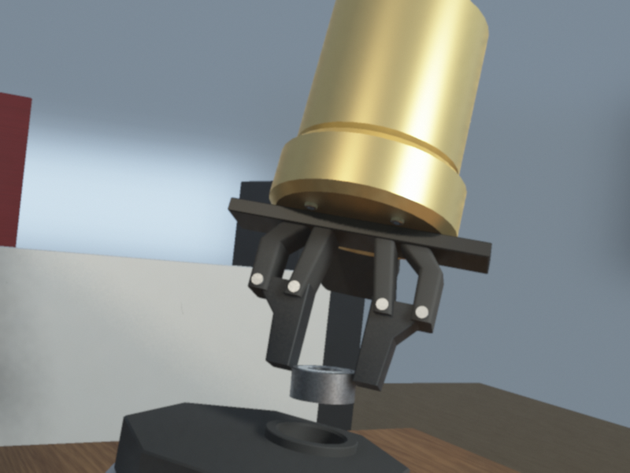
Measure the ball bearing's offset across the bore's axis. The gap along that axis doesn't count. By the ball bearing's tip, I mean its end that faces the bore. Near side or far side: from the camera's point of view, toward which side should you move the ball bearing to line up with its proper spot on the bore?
Near side
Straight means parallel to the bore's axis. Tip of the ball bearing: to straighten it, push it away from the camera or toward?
Away
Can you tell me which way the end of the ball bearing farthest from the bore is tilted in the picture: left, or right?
Left
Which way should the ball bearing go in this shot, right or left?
It should go left.
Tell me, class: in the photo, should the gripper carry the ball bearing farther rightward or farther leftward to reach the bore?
It should carry it farther leftward.
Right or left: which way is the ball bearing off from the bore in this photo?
It's off to the right.
